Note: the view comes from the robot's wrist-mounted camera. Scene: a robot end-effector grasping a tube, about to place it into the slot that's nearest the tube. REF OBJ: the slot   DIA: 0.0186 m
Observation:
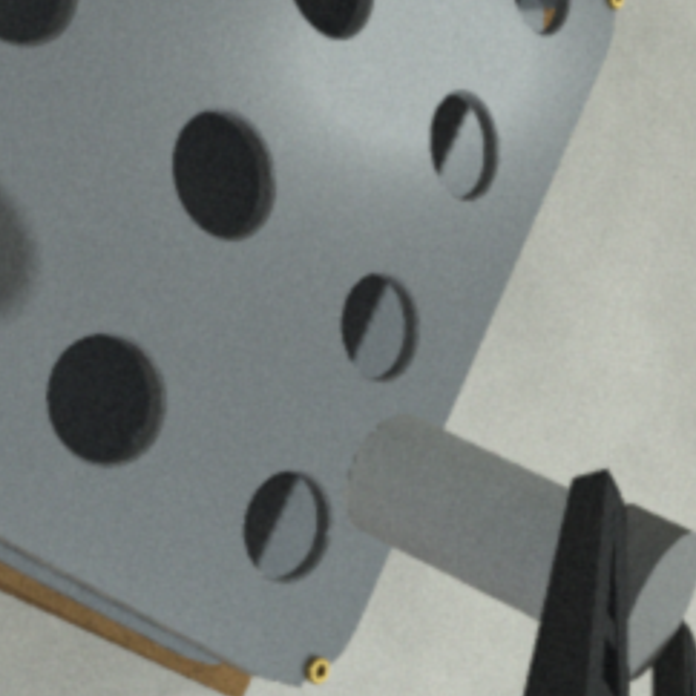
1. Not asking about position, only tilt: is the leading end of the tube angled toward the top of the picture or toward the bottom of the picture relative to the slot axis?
Up
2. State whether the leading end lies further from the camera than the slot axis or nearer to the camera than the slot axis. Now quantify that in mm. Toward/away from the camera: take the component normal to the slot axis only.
7.6 mm further
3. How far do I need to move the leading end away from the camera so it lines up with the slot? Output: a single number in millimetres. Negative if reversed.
-7.6
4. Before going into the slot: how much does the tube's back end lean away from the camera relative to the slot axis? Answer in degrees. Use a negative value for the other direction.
10.7
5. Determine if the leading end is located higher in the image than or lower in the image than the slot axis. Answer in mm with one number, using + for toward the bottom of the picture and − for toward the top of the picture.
5.0
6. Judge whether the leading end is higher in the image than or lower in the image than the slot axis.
Lower
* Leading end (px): (382, 470)
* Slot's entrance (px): (108, 399)
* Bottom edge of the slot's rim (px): (103, 464)
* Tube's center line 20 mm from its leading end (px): (507, 531)
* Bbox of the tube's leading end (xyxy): [344, 417, 417, 522]
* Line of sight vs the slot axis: 35.4°
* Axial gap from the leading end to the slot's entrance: 46.8 mm
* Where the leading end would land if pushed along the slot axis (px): (150, 439)
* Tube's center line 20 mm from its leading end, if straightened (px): (502, 486)
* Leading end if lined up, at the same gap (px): (343, 426)
